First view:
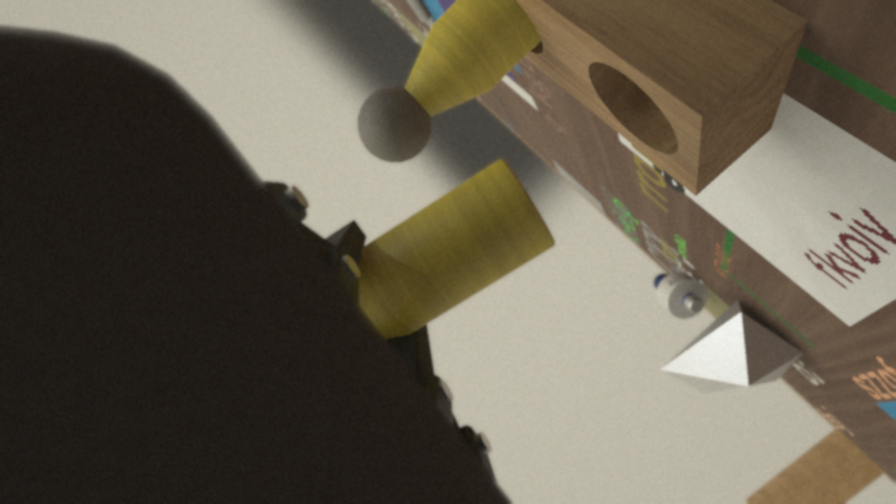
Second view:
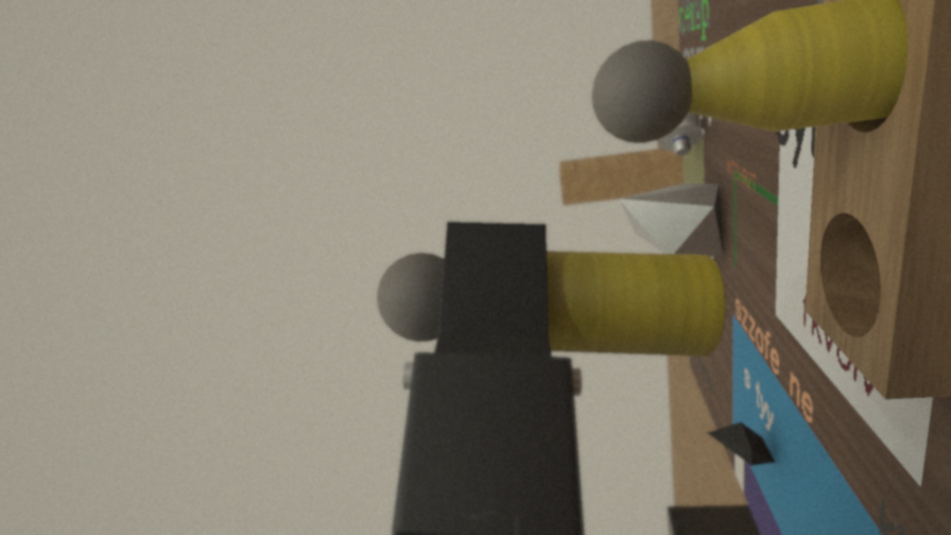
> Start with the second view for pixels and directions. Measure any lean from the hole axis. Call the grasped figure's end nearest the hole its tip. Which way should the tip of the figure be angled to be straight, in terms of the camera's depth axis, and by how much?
Toward the camera, 9°

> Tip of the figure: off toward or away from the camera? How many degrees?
Away, 9°

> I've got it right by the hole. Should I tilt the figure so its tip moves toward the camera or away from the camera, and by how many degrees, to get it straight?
Tip toward the camera, 9°

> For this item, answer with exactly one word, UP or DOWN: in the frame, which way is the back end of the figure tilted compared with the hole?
UP

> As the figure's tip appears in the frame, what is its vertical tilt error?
Tip tilted down

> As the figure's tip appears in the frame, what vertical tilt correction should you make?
Tip tilted up

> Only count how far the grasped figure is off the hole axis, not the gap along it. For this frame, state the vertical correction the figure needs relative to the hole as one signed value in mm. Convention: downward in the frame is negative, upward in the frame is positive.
+4 mm

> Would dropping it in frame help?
No

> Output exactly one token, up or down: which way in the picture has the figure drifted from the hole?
down

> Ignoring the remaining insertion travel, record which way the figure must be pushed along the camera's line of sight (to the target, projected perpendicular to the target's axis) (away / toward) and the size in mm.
Away, 4 mm

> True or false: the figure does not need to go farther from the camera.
False
